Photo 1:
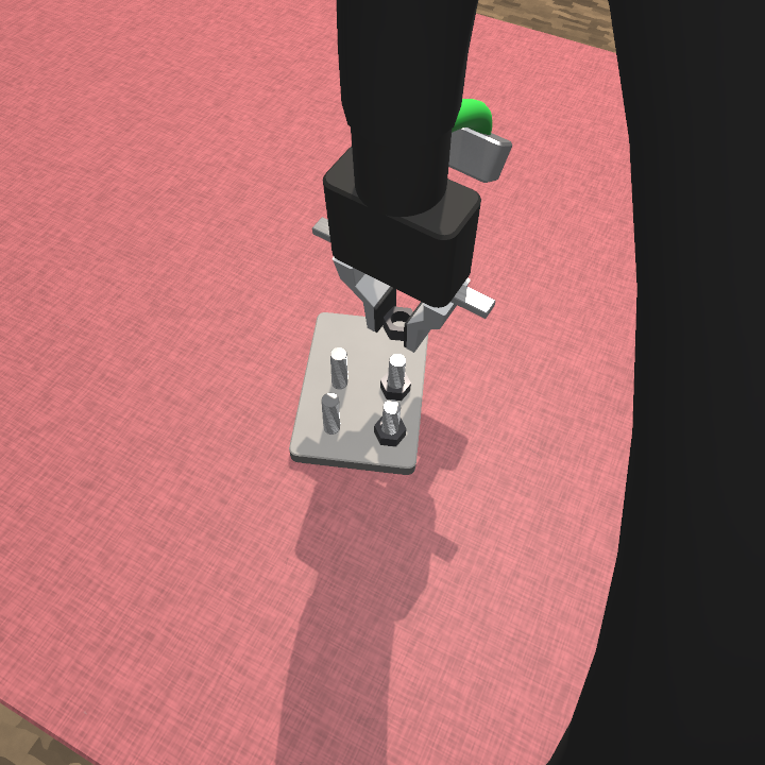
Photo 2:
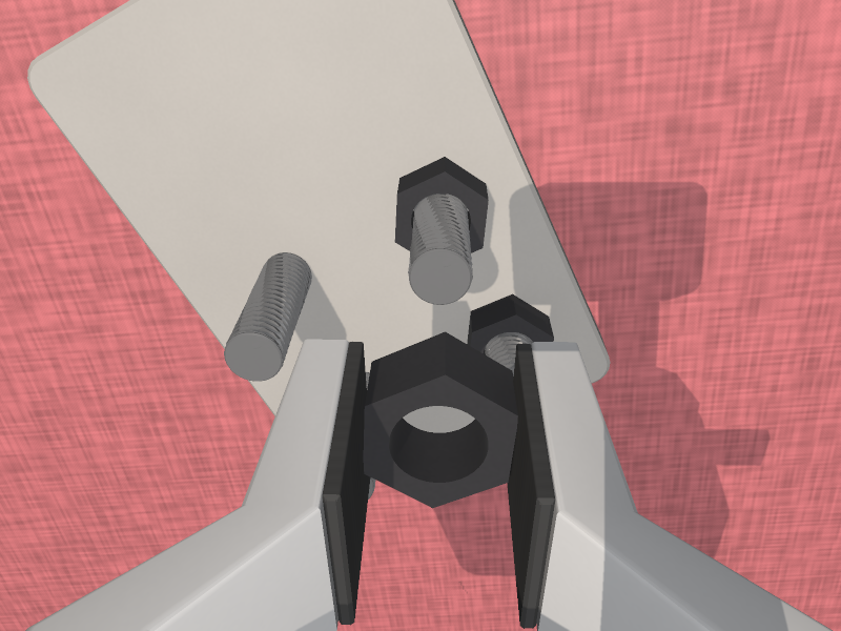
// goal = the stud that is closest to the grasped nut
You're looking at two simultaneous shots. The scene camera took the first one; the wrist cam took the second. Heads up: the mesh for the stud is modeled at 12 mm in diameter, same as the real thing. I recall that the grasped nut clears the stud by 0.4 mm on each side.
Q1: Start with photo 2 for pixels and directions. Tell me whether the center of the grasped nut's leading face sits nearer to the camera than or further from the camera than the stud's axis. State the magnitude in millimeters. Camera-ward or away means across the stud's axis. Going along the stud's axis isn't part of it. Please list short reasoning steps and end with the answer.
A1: Photo 2: leading end at [439, 397], stud at [440, 278]
Photo 1: leading end at [399, 329], stud at [397, 360]
Let g be the gap along the axis, d the offset away from photo 2's camera, and s the offset to the right in photo 2
s ≈ 0.0 mm
In photo 2 it looks 16.7 mm out along the axis: 0.46 g + 0.89 d = 16.7
In photo 1 it looks 20.0 mm out along the axis: 0.59 g - 0.72 d - 0.38 s = 20.0
Solving: g = 34.8 mm, d = 0.8 mm
So: 0.8 mm further
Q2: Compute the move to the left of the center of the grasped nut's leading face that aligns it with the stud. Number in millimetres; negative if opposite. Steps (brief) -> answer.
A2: Leading end at [439, 397], stud at [440, 278]
Gap along the axis ≈ 34.9 mm
Pushed straight on, it lands at [440, 281]
Its miss has a component of 0.1 px to the left
Scale that way ≈ 5.49 px/mm
Offset = 0.1 / 5.49 = 0.0 mm
So: 0.0
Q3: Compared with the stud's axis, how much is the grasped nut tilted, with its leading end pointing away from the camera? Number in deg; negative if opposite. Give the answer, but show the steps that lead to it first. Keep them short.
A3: If it were straight, the grasped nut would be seen about 37° from end-on
It's seen about 37° from end-on
Its back end leans 37 - 37 = 0°
So: 0
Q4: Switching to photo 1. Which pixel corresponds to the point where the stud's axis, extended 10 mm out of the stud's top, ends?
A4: [398, 351]
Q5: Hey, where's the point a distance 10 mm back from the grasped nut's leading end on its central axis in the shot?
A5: [400, 319]
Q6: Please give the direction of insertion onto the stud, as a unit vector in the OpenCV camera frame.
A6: [-0.03, 0.55, 0.83]
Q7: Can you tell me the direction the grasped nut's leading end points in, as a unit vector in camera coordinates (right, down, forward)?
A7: [-0.03, 0.55, 0.83]
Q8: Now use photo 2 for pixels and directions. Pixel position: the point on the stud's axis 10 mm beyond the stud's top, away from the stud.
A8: [440, 305]
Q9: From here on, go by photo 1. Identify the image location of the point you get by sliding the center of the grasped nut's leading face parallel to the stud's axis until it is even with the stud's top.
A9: [397, 360]
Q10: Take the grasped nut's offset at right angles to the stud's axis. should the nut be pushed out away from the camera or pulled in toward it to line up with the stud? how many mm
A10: pushed out away from the camera, 0.6 mm
